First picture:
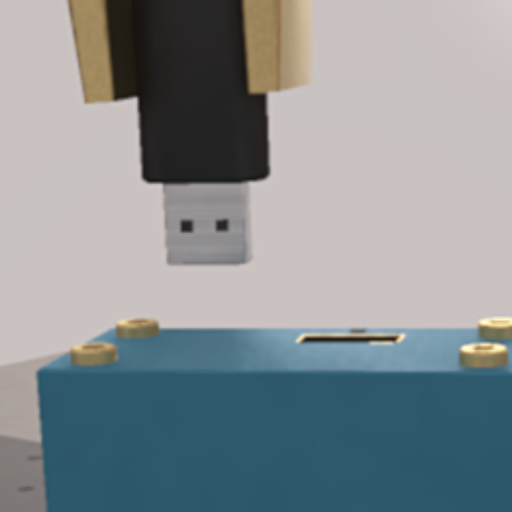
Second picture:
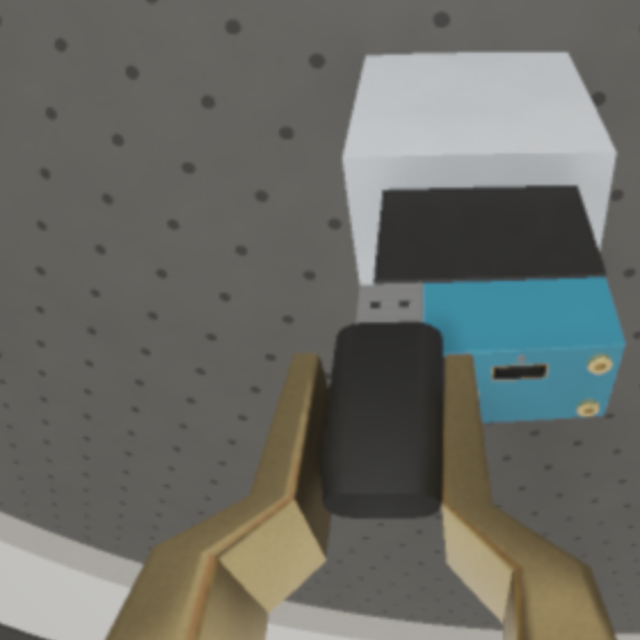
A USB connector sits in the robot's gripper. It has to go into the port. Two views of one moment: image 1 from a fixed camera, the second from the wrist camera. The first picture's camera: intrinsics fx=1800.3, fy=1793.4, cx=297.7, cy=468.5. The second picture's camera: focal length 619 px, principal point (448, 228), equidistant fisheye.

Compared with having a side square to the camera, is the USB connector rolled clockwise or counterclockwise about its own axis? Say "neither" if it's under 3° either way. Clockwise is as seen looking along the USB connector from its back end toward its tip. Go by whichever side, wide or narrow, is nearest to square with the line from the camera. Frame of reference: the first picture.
clockwise

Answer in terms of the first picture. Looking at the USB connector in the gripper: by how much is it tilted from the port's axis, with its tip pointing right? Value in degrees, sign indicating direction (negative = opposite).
0

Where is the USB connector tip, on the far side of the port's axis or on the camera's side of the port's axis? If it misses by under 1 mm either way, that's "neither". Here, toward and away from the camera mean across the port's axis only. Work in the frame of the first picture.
far side

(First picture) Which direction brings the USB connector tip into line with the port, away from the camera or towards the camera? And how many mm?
towards, 38 mm

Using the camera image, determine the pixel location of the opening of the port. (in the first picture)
(350, 338)

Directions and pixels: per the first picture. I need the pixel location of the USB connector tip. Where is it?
(210, 262)

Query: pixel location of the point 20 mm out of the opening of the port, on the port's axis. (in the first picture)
(345, 180)

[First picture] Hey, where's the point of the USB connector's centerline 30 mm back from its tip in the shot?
(200, 54)

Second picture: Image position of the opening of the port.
(519, 372)

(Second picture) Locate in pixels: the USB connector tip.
(392, 291)

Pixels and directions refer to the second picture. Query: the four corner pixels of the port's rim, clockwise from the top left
(493, 366), (547, 364), (545, 377), (492, 379)

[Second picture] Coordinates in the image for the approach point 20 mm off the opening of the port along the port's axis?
(528, 444)

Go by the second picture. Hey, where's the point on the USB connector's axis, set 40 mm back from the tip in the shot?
(382, 478)

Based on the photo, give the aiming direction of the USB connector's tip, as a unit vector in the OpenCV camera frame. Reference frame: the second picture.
[-0.02, -0.62, 0.78]

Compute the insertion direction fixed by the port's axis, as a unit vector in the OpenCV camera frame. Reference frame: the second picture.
[-0.02, -0.62, 0.78]

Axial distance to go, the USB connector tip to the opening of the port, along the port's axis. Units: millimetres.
5 mm

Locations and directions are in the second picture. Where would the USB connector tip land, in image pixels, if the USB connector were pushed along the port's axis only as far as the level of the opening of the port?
(393, 272)

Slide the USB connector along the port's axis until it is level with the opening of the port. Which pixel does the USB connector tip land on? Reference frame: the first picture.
(211, 298)

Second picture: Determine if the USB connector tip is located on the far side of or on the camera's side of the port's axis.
camera's side

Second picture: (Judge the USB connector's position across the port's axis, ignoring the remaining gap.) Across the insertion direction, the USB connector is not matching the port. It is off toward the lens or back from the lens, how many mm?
Toward the lens, 34 mm.
